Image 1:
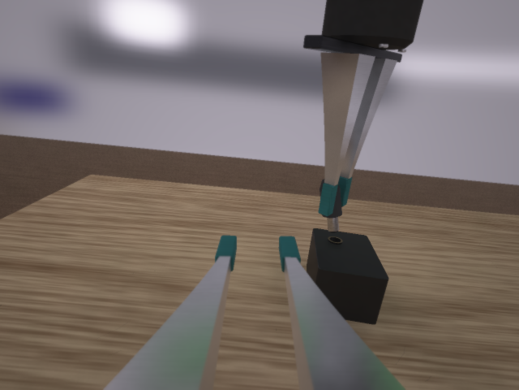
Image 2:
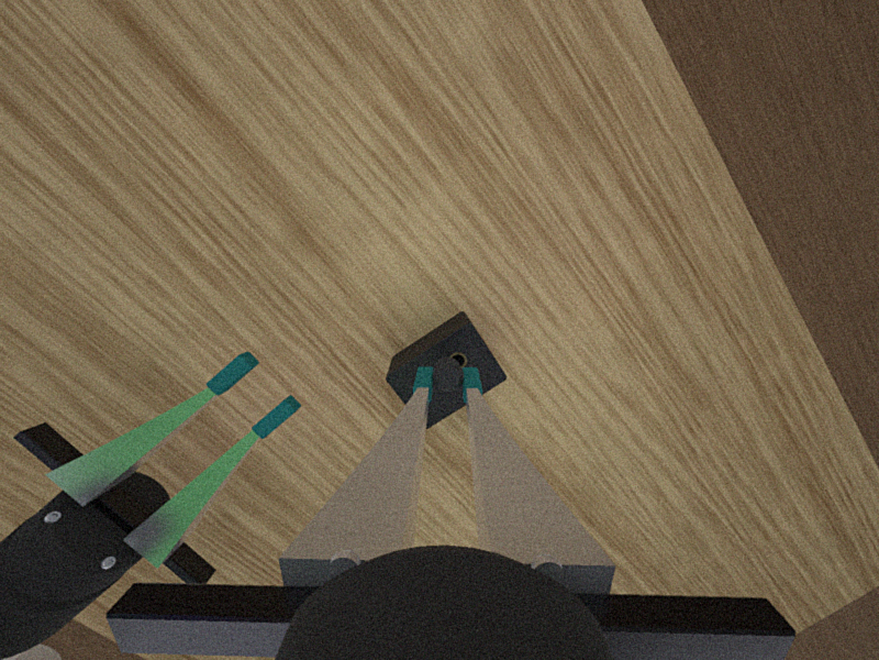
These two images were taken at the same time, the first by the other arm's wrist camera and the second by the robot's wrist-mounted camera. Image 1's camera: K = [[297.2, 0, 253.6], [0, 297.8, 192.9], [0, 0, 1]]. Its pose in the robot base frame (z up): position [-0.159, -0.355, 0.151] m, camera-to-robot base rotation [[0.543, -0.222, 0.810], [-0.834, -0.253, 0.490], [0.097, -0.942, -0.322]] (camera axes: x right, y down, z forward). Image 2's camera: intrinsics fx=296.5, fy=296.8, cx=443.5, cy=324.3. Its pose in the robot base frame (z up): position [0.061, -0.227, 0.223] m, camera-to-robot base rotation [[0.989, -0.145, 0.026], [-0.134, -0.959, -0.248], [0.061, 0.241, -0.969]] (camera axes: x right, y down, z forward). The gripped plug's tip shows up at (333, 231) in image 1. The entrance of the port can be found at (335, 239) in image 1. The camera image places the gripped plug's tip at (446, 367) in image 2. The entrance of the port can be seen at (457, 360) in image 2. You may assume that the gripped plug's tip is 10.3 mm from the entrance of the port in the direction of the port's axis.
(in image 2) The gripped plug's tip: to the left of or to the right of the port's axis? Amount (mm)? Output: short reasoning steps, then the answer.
Tip at (446, 367), port at (457, 360)
Gap along the axis ≈ 10.3 mm
Pushed straight in, it lands at (445, 361)
Its miss has a component of 11.9 px left
Scale that way ≈ 1.52 px/mm
Offset = 11.9 / 1.52 = 7.8 mm
Answer: 7.8 mm left

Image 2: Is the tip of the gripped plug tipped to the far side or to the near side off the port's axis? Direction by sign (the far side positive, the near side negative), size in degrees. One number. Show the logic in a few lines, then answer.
Tip at (446, 367)
30 mm back along its center line: (448, 374)
If it were straight, that would be at (450, 389)
The difference has a component of 14.4 px to the near side
At about 1.76 px/mm, that's 14.4 / 1.76 = 8.2 mm
Its rear end leans asin(8.2 / 30) = 16° that way, so its tip points to the far side
Answer: 16
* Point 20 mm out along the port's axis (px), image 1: (339, 217)
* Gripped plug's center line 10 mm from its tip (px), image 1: (332, 219)
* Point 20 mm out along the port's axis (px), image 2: (461, 373)
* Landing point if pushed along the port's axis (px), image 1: (331, 242)
